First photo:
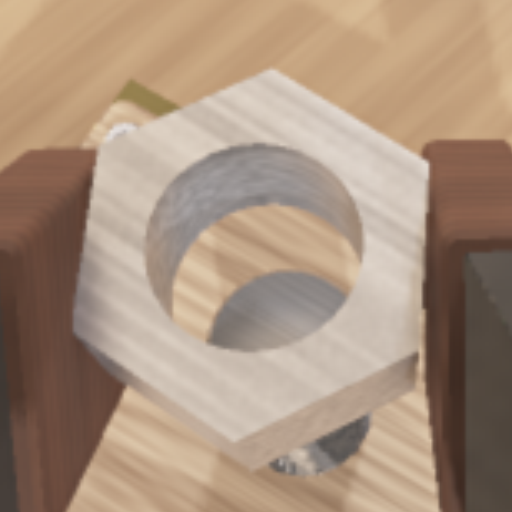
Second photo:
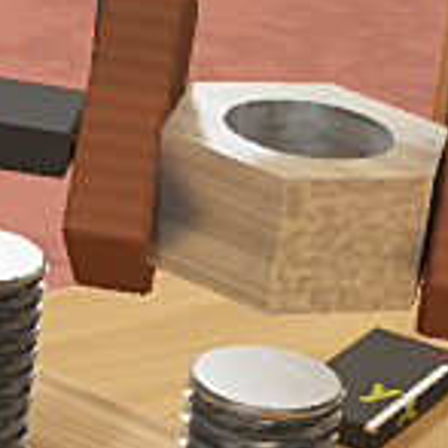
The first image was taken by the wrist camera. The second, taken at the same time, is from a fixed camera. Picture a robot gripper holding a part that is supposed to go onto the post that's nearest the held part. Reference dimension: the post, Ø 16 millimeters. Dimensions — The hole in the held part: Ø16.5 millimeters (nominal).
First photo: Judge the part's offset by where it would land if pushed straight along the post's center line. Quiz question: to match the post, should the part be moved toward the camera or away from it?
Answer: Toward it
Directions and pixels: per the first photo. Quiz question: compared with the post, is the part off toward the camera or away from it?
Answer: Away from it
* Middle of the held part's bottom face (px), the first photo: [269, 295]
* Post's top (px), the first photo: [287, 345]
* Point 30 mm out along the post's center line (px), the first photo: [257, 242]
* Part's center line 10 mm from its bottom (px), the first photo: [258, 259]
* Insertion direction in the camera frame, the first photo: [0.00, 0.37, 0.93]
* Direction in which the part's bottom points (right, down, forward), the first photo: [0.00, 0.37, 0.93]
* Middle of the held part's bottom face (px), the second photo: [290, 260]
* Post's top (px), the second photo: [267, 376]
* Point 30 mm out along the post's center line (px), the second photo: [308, 89]
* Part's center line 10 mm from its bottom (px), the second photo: [304, 163]
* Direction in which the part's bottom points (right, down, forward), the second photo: [-0.15, 0.93, 0.33]
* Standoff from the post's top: 13 mm
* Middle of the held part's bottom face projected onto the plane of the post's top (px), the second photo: [272, 381]
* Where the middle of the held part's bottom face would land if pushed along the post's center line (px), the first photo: [280, 334]
